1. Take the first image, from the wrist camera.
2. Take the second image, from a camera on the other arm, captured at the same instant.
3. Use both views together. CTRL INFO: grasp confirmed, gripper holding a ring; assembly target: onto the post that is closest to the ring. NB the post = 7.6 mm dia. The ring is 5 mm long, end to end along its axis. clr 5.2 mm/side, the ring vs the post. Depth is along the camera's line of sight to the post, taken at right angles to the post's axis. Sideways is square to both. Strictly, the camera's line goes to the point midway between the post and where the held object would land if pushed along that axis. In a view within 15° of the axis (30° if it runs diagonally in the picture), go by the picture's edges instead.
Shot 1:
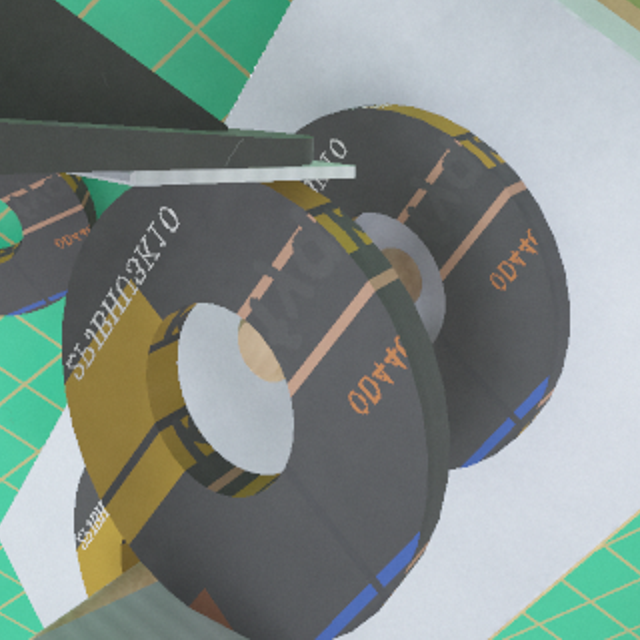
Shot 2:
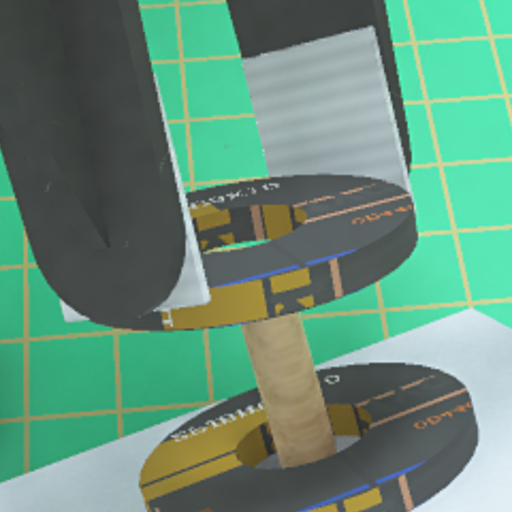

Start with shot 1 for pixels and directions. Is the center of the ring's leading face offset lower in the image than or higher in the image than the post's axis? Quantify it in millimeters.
Lower, 2.2 mm
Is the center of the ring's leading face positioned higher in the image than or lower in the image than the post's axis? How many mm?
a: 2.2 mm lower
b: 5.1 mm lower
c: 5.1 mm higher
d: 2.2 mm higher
a
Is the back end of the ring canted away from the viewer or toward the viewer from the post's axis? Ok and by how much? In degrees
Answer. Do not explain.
Toward, 5 degrees
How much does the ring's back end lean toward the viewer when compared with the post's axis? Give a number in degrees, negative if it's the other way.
+5
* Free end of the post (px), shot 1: [258, 348]
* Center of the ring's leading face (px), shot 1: [245, 380]
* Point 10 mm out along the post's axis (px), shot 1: [187, 384]
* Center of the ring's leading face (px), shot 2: [241, 264]
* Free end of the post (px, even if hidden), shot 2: [256, 273]
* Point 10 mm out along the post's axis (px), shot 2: [235, 198]
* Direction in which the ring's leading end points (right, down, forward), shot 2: [0.17, 0.95, 0.27]
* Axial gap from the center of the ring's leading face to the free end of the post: 2.2 mm
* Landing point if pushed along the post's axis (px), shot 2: [245, 280]
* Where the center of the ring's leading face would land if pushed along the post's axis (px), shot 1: [259, 372]
